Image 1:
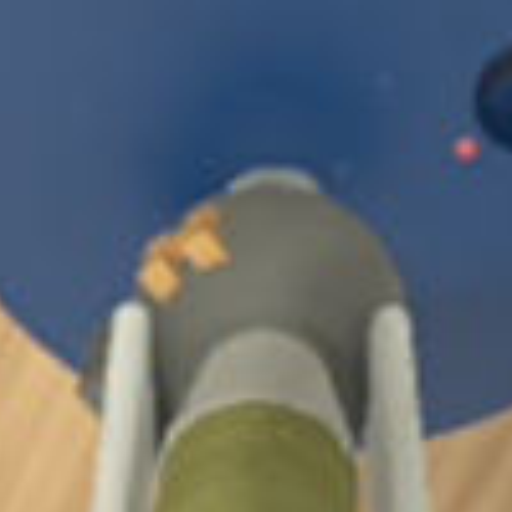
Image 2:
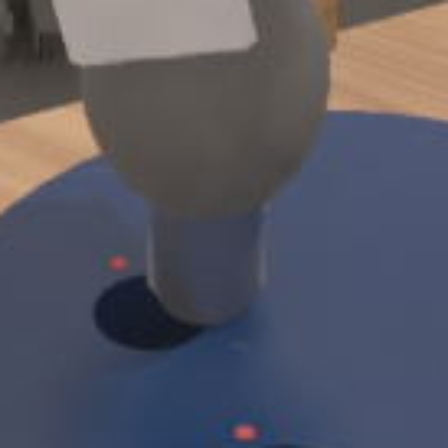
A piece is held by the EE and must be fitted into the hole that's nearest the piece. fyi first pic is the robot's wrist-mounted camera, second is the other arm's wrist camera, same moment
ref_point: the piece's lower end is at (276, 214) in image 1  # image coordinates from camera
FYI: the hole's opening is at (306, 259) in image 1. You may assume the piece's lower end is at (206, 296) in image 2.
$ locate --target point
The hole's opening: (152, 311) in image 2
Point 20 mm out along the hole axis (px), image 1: (307, 325)
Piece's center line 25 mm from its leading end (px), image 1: (270, 294)
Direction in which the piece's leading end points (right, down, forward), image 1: [0.02, -0.22, 0.98]
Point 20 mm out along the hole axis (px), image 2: (149, 182)
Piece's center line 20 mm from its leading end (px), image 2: (205, 166)
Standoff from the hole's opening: 0 mm
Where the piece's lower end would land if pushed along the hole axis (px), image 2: (206, 297)
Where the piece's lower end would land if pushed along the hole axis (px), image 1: (276, 213)

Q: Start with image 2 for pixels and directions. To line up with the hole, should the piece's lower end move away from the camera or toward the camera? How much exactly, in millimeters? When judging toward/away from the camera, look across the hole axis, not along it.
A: 2 mm toward

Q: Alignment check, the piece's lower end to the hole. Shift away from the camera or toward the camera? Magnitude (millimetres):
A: 2 mm toward

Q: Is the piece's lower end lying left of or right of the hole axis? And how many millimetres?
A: 7 mm right

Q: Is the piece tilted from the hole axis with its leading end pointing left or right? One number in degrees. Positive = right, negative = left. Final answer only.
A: -0.2

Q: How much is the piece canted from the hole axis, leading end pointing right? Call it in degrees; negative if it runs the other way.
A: -0.2

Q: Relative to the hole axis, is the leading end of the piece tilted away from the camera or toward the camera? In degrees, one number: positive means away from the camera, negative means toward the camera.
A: -0.9

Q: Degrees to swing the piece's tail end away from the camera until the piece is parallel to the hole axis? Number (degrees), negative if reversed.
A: -0.9
